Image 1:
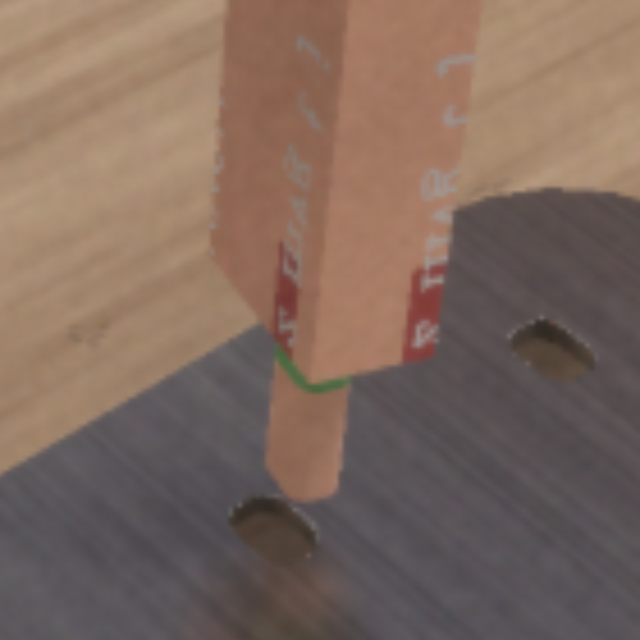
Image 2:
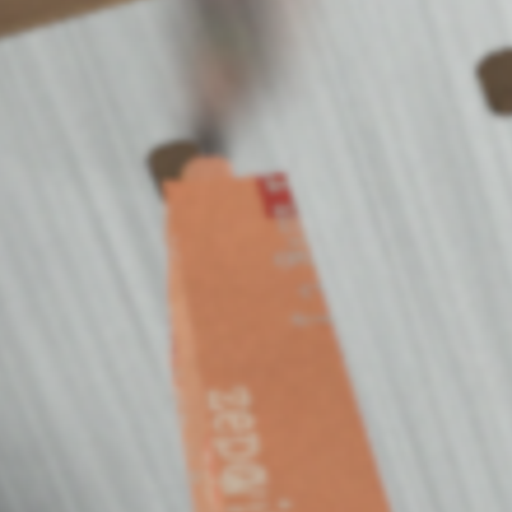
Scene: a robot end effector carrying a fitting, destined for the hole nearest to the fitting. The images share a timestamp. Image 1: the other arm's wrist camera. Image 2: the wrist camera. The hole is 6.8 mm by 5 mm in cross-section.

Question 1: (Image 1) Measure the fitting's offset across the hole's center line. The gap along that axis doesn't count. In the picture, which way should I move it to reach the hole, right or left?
left
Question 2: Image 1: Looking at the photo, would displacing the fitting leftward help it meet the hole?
Yes
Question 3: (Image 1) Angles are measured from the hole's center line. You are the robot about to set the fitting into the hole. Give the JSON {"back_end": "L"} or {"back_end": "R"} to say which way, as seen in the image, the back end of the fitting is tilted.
{"back_end": "R"}
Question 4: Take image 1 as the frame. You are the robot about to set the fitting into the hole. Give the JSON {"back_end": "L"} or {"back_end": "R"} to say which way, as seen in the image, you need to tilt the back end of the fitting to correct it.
{"back_end": "L"}
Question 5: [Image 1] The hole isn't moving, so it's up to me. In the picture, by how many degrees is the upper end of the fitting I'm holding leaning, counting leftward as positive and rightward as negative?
-2.1°
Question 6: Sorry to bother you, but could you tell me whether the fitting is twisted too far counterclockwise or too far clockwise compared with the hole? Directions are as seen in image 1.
Clockwise
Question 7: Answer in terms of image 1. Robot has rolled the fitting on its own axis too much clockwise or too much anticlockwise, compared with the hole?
clockwise
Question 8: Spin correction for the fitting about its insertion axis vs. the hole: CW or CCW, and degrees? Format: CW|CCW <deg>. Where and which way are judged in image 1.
CCW 16.2
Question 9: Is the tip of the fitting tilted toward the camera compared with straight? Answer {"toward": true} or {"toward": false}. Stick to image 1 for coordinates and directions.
{"toward": true}
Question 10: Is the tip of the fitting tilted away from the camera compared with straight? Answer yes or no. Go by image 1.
no
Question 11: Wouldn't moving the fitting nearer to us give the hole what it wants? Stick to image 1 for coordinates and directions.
Yes
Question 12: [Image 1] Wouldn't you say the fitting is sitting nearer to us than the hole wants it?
No
